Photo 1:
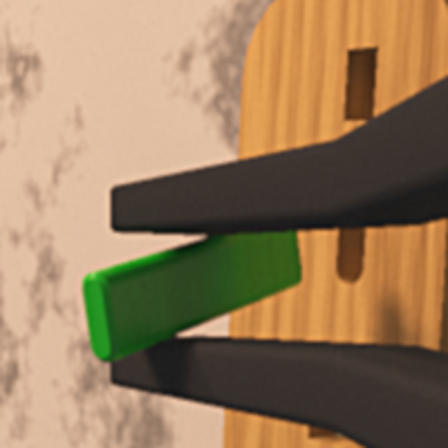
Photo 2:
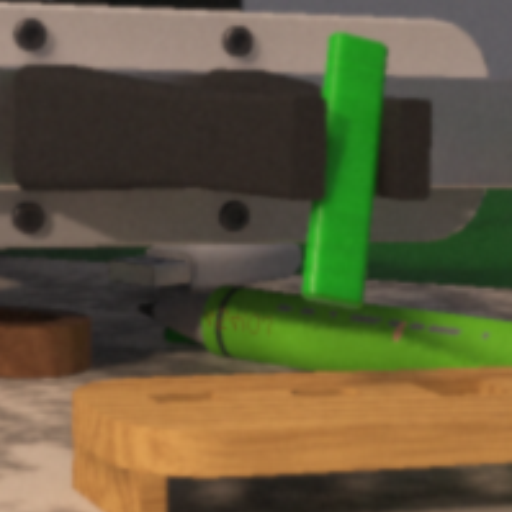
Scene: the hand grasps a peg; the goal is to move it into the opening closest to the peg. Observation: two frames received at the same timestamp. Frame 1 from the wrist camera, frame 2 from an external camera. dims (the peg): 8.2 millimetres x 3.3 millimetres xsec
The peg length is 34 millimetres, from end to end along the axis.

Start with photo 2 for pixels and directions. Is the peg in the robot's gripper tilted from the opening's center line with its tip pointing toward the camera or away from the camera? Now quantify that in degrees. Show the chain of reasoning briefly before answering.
If it were straight, the peg would be seen about 82° from end-on
It's seen about 101° from end-on
Its tail end leans 101 - 82 = 19° away from the camera, so its tip points toward the camera
Answer: 19 degrees toward
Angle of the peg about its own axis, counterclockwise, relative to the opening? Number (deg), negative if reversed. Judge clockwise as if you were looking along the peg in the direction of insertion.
4
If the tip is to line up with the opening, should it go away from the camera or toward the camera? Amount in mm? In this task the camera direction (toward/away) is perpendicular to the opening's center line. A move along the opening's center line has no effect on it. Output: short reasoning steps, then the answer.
Photo 2: tip at [332, 302], opening at [326, 392]
Photo 1: tip at [289, 250], opening at [351, 244]
Let g be the gap along the axis, d the offset away from photo 2's camera, and s the offset to the right in photo 2
s ≈ 0.3 mm
In photo 2 it looks 11.1 mm out along the axis: 0.98 g + 0.18 d = 11.1
In photo 1 it looks 6.7 mm out along the axis: 0.68 g - 0.66 d + 0.3 s = 6.7
Solving: g = 11.1 mm, d = 1.4 mm
Answer: 1.4 mm toward
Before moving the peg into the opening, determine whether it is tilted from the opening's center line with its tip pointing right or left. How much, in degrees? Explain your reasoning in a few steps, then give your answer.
Tip at [332, 302]
30 mm back along its center line: [355, 70]
If it were straight, that would be at [342, 58]
The difference has a component of 14.7 px right
At about 8.08 px/mm, that's 14.7 / 8.08 = 1.8 mm
Its tail end leans asin(1.8 / 30) = 3° that way, so its tip points left
Answer: 3 degrees left
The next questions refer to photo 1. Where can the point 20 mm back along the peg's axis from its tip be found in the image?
[186, 286]
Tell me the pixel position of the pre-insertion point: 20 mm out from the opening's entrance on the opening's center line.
[220, 240]
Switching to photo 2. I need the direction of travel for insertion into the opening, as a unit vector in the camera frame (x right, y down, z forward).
[-0.04, 0.99, 0.15]
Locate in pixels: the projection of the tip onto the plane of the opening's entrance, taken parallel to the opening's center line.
[328, 390]
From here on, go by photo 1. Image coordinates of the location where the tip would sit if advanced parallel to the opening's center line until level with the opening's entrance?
[358, 252]
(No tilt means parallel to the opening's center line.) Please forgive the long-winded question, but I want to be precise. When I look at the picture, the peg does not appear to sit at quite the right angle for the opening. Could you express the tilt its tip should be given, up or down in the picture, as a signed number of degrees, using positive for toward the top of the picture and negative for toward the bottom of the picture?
-11°
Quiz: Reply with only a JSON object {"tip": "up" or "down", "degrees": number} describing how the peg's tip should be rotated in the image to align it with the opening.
{"tip": "down", "degrees": 11}
